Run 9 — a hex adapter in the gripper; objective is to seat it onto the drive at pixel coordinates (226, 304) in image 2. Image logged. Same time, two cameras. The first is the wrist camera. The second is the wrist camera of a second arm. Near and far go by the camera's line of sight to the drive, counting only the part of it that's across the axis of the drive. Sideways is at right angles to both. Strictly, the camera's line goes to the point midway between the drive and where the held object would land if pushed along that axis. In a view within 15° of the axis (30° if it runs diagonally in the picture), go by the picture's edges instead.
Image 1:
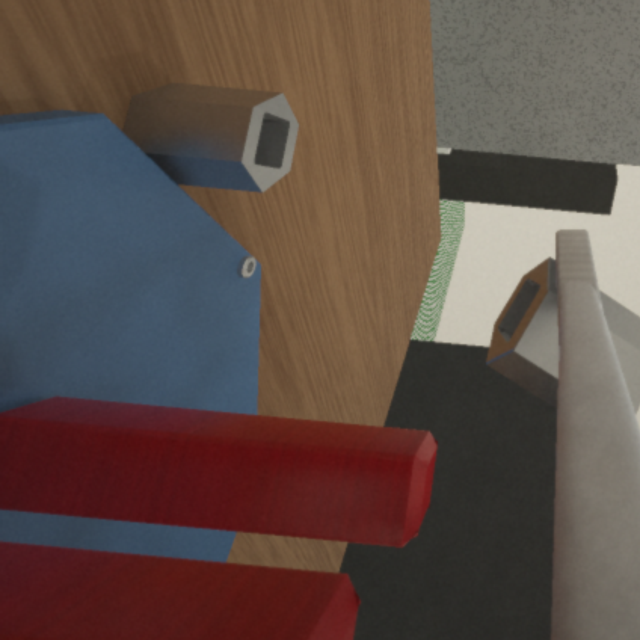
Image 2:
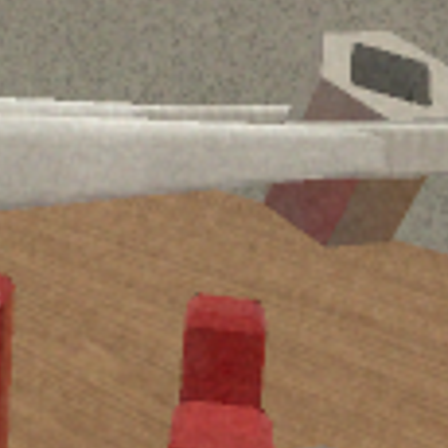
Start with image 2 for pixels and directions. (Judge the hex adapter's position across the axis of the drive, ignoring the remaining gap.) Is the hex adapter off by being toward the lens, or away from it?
Away from the lens, 29 mm.

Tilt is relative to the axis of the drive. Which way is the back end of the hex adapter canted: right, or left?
It's canted right.

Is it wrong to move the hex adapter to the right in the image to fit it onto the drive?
Yes

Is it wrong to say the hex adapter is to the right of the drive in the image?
No

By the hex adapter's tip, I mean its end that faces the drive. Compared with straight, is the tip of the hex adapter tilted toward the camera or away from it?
The tip is tilted 27° away from the camera.
